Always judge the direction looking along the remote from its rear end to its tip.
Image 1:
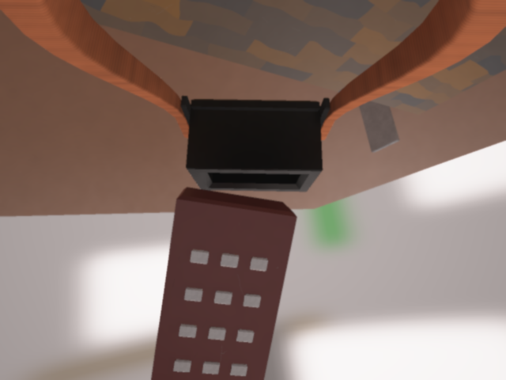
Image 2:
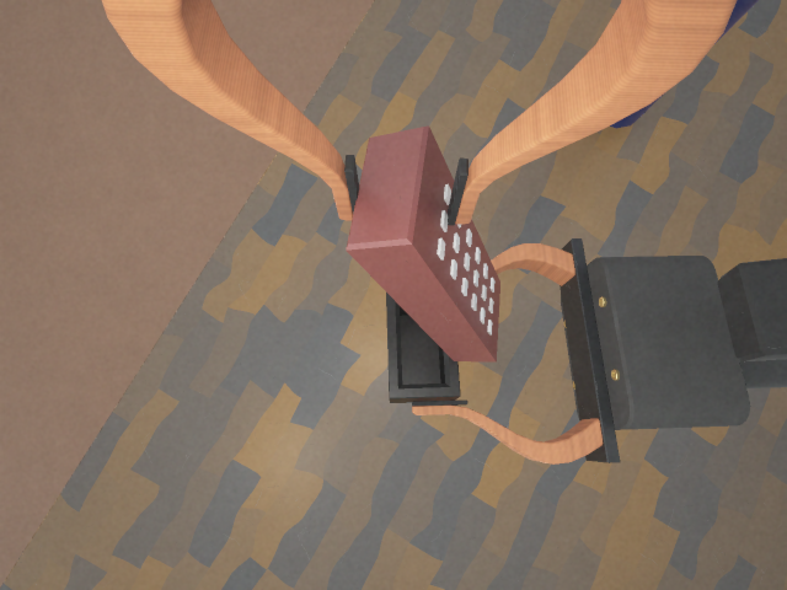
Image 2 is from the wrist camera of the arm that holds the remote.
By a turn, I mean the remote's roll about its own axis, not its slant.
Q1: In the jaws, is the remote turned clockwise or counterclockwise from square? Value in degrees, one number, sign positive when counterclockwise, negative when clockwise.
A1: -6

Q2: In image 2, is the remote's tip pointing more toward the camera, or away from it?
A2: away

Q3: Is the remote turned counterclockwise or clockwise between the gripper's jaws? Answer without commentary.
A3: clockwise
